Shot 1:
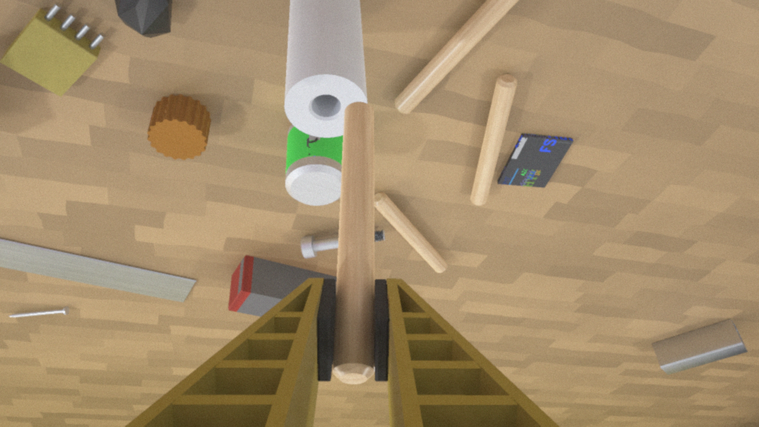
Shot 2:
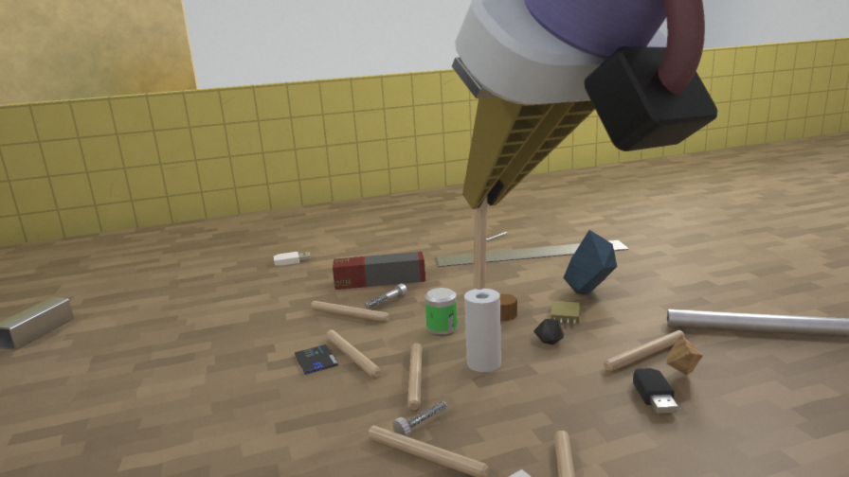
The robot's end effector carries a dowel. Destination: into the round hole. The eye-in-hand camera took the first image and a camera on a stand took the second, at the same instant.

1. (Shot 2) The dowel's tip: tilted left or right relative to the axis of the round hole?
left
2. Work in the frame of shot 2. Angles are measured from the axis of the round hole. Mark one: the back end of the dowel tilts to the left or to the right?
right
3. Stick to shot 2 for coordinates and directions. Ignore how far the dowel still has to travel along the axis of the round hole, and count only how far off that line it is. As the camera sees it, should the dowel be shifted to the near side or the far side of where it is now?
the far side
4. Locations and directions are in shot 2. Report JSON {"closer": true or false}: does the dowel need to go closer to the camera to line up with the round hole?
{"closer": false}
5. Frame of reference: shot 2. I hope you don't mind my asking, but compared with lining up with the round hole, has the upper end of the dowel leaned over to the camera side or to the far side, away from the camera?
Far side
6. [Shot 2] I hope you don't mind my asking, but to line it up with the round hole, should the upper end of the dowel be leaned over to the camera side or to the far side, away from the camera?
Camera side
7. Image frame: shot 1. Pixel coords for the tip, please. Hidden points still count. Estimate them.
(359, 109)
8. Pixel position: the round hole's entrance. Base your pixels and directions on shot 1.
(326, 107)
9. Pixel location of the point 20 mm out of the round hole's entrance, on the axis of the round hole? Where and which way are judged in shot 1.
(326, 158)
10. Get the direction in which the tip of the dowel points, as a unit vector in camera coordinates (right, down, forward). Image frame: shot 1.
[-0.01, -0.79, 0.62]
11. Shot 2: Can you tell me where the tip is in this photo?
(479, 288)
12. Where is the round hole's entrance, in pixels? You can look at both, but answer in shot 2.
(482, 295)
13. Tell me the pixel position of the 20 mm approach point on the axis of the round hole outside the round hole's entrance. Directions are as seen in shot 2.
(481, 267)
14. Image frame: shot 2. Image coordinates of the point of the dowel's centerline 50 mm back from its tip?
(480, 213)
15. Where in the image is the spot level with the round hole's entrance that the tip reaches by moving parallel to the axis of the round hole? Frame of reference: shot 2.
(479, 303)
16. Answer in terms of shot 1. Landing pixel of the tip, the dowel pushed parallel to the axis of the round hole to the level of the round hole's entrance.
(357, 82)
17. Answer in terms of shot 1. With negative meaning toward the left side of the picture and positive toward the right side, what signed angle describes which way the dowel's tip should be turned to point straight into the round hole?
-3°
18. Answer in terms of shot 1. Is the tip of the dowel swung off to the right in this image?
Yes.
